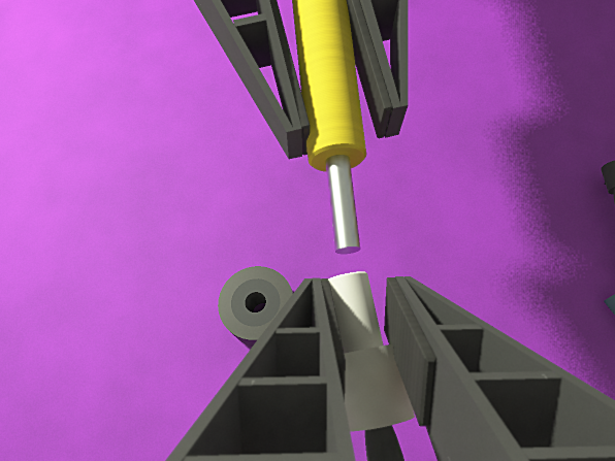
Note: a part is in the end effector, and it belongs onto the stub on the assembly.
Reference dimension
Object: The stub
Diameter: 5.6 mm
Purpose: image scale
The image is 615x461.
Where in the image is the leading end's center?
(345, 276)

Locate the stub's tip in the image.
(347, 250)

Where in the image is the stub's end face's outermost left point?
(335, 251)

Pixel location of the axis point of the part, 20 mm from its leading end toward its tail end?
(365, 365)

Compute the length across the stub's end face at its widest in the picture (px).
26

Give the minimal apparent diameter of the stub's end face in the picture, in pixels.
7

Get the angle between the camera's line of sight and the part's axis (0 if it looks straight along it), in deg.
81.4

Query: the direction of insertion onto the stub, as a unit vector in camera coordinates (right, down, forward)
[-0.09, -0.97, 0.23]

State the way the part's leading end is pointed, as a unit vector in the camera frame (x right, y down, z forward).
[-0.19, -0.97, 0.15]

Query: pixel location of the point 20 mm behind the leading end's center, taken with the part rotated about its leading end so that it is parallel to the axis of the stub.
(356, 366)

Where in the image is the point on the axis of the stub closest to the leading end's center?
(350, 273)

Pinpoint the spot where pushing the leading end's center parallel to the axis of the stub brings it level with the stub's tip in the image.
(343, 253)

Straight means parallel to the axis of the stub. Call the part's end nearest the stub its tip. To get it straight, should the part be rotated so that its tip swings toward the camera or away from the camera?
Away from the camera

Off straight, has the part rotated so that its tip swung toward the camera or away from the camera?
Toward the camera

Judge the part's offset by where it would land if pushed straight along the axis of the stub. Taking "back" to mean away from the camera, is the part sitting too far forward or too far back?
too far back

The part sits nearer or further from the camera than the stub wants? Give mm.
Further, 2.4 mm.

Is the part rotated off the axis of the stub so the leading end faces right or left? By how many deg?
5.6 degrees left

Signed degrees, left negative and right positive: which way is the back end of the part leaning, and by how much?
+5.6°

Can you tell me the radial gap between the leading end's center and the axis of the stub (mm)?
2.7
